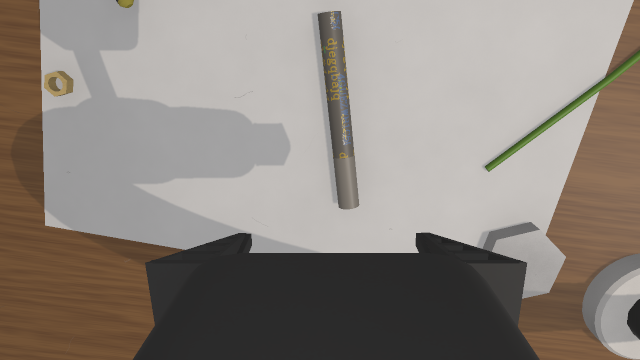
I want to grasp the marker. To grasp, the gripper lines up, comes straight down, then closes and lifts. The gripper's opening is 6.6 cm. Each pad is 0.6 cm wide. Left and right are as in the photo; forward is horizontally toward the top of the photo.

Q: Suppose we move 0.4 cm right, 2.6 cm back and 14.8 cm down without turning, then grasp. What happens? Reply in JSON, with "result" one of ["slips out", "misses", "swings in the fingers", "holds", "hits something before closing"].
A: {"result": "holds"}

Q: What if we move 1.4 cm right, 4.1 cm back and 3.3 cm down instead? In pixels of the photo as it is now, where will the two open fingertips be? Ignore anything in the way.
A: (295, 284) and (425, 284)

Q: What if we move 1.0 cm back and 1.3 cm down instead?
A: (258, 245) and (408, 245)

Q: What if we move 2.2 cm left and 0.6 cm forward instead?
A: (197, 224) and (361, 223)

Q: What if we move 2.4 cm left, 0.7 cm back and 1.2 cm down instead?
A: (204, 240) and (353, 240)

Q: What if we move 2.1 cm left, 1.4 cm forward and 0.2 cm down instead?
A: (199, 205) and (363, 204)

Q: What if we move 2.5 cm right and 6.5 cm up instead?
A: (301, 351) and (566, 353)

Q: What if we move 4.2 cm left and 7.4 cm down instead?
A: (204, 182) and (317, 182)

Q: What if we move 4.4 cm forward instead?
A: (246, 133) and (423, 131)
